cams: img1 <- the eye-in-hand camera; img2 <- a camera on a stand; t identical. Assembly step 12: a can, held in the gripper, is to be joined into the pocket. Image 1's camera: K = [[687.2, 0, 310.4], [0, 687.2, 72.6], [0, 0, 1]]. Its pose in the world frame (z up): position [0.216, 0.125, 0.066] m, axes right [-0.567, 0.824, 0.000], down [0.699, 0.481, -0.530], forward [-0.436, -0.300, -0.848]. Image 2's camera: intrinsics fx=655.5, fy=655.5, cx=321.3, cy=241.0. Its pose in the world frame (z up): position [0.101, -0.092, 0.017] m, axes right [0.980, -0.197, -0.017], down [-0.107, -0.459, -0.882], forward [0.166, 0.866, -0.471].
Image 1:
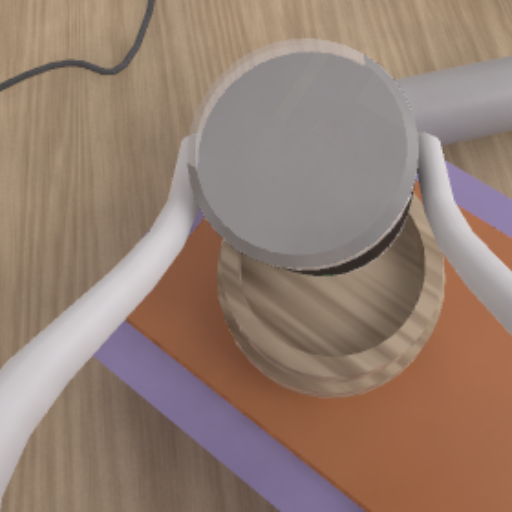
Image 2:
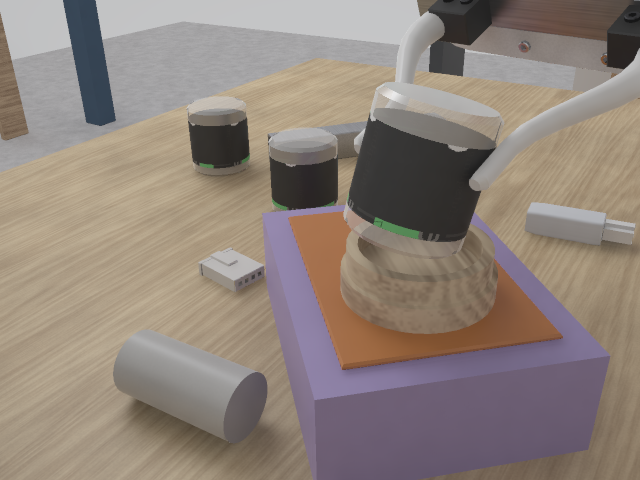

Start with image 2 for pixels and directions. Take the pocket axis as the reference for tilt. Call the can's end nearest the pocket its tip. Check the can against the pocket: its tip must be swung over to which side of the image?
Right

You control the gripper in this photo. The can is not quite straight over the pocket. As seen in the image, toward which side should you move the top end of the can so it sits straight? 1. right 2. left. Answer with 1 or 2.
2

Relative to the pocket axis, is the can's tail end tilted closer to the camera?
no

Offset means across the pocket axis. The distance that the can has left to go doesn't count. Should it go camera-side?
No.

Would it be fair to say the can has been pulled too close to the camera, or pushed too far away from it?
pulled
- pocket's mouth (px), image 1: (331, 256)
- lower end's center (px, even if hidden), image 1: (324, 186)
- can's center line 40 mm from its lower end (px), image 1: (303, 151)
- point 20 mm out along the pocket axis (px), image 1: (334, 228)
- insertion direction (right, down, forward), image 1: [0.00, 0.53, 0.85]
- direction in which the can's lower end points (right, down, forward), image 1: [0.11, 0.31, 0.94]
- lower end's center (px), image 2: (400, 234)
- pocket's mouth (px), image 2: (419, 243)
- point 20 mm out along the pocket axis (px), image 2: (422, 191)
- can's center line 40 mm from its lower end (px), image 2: (436, 116)
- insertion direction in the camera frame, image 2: [0.02, 0.88, 0.47]
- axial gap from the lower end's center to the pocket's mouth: 10 mm
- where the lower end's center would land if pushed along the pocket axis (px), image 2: (399, 259)
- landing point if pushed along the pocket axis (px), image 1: (323, 202)

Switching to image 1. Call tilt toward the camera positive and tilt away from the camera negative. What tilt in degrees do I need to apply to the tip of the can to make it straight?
+14°
